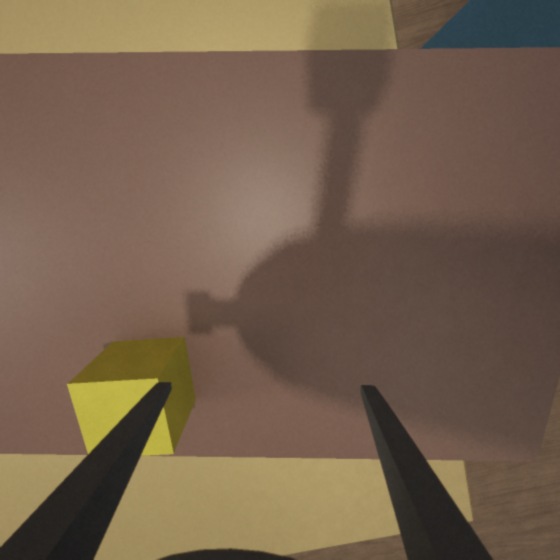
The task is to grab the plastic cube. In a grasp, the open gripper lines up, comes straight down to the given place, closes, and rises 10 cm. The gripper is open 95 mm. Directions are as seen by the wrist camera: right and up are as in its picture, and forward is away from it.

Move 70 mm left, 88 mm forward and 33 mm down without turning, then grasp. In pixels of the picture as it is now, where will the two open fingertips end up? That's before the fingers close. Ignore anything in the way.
(117, 392) and (240, 394)

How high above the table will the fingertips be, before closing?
25 mm

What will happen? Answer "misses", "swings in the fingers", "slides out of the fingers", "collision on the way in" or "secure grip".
collision on the way in
